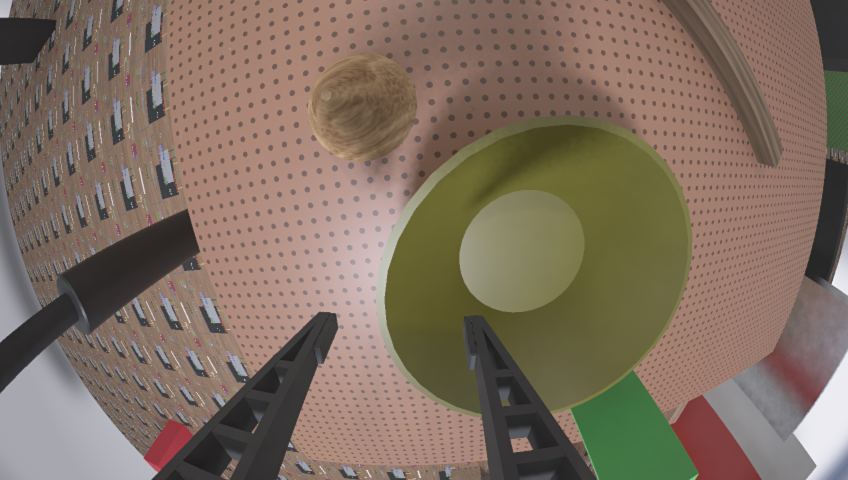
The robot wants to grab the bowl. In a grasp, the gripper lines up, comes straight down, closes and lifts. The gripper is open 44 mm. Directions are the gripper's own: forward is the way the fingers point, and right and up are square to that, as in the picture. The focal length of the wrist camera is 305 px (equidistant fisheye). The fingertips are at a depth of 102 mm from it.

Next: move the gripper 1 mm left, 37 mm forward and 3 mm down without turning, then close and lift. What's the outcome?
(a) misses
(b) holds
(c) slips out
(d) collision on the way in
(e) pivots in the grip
e

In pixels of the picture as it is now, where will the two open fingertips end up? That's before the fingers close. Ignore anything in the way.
[357, 278] and [453, 280]

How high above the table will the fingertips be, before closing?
40 mm
